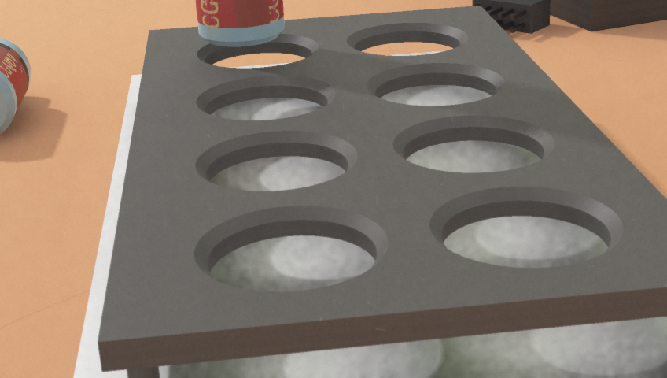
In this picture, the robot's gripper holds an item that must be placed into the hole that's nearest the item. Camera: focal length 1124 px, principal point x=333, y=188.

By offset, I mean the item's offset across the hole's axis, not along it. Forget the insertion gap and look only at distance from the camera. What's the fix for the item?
Move it toward the camera.

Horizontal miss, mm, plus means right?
-4.0 mm

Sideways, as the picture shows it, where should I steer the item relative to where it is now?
Further right

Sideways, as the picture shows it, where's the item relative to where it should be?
Too far left
